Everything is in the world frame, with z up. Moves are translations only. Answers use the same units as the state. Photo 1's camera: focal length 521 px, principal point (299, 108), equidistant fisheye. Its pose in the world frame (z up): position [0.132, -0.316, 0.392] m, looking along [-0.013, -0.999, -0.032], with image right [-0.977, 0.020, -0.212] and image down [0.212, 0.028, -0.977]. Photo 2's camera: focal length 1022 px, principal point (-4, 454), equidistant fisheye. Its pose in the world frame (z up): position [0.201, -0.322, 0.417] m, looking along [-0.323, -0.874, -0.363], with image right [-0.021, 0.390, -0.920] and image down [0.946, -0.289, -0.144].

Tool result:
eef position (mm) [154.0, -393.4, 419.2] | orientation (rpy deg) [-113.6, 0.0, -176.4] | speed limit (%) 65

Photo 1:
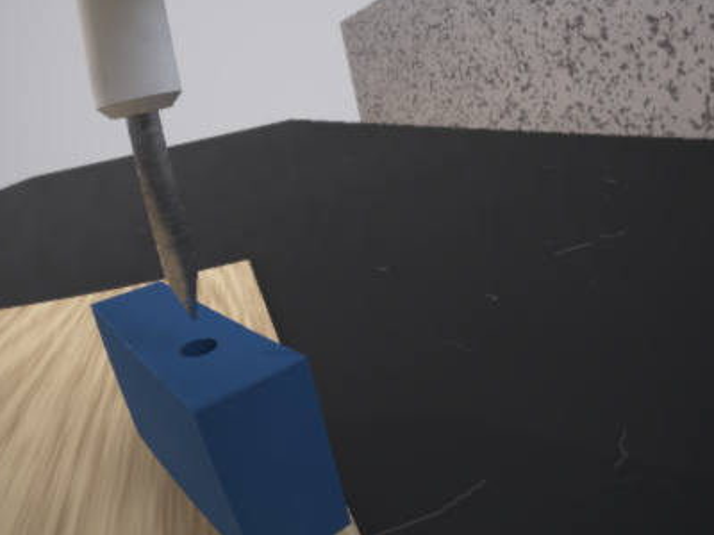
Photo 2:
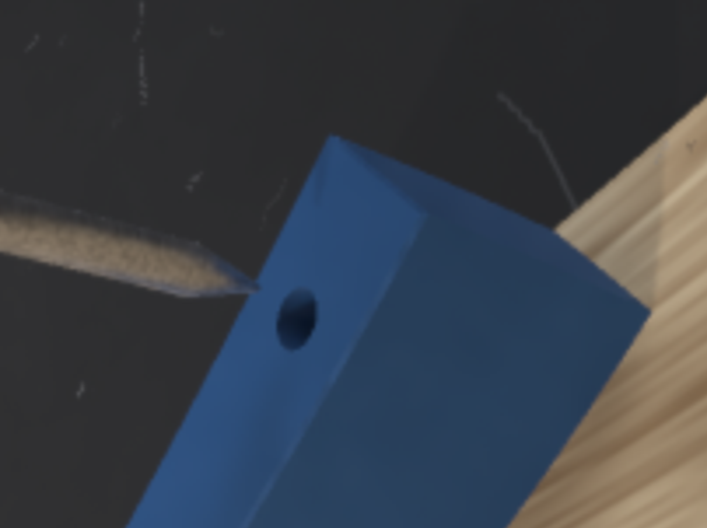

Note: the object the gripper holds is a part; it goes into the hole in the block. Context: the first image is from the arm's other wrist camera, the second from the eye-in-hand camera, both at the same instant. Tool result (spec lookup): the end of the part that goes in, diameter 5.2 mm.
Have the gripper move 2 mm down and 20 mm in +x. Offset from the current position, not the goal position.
[20.0, 0.0, -2.0]

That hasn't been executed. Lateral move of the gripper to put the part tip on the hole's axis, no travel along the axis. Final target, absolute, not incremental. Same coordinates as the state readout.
[155.2, -394.9, 419.2]
